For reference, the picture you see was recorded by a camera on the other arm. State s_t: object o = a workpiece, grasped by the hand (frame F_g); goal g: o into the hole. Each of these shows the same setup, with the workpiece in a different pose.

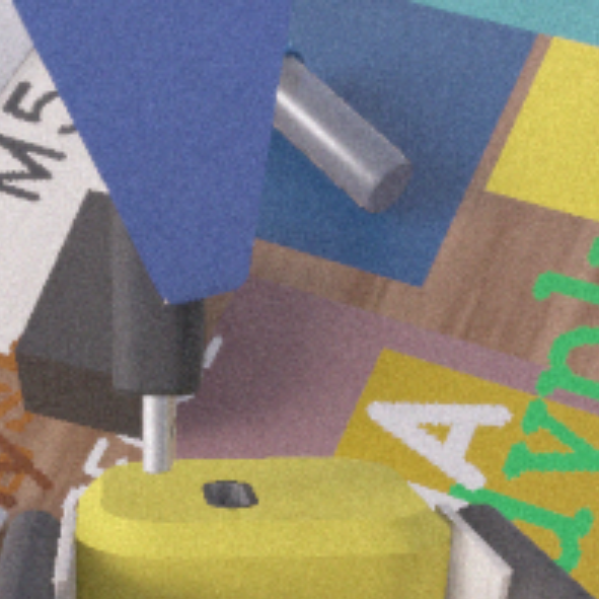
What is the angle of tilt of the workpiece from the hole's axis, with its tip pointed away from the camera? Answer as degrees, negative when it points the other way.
0
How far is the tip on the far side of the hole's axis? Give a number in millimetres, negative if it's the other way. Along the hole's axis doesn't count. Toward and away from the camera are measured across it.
-0.8
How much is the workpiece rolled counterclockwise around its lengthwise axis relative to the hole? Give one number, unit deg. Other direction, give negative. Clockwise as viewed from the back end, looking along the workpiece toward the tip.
-6
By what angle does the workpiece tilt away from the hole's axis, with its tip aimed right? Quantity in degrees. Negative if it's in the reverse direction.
0
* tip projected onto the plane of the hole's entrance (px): (159, 496)

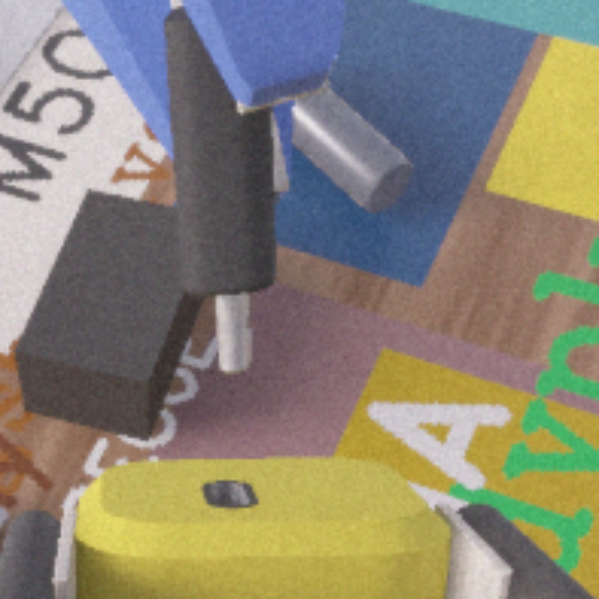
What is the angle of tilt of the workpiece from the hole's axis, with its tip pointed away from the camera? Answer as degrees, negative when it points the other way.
+11
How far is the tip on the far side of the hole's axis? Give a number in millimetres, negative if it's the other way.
-1.4
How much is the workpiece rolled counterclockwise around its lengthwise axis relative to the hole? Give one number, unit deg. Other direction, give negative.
-7
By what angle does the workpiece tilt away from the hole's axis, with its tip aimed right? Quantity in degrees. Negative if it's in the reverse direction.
+5
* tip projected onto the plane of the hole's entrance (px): (231, 498)

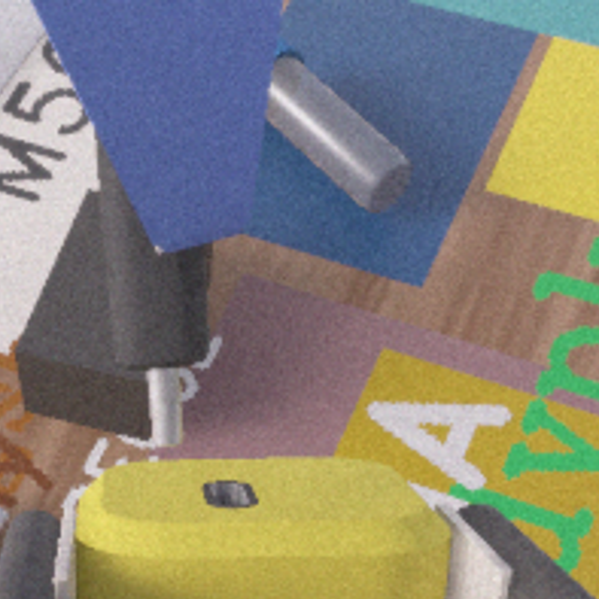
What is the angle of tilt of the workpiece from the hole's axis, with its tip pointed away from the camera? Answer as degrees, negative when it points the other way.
+8
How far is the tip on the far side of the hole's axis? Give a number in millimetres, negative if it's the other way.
-6.5
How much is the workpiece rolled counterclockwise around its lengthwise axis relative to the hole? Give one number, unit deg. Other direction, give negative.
0
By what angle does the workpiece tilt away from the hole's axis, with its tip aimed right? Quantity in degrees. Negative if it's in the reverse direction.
+4
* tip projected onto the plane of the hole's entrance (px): (166, 512)

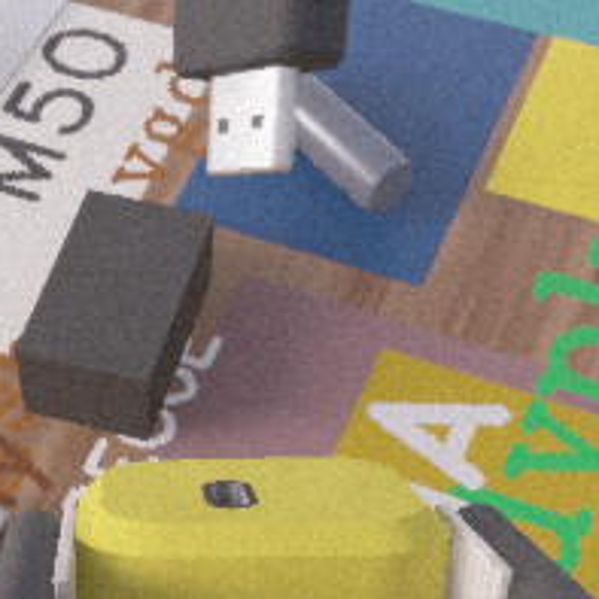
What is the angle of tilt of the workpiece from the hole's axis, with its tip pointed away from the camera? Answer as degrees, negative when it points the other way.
-4
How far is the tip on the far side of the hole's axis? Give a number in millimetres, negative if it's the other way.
-3.8
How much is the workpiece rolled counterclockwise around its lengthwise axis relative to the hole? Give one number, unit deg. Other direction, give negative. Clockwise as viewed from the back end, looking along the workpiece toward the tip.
+39
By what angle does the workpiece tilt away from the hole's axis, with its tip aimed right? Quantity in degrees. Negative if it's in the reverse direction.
-2
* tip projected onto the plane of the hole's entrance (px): (236, 504)

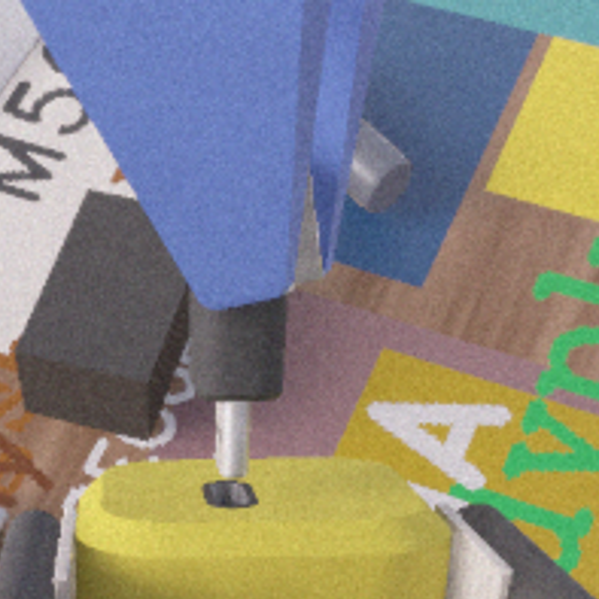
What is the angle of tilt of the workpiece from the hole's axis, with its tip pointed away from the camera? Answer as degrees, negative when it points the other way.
0
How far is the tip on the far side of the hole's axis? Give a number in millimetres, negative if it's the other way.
+0.1
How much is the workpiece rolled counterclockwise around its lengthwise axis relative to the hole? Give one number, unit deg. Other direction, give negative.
0
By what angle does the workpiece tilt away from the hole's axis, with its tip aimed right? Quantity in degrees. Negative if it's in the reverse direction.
0
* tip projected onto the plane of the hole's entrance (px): (230, 493)
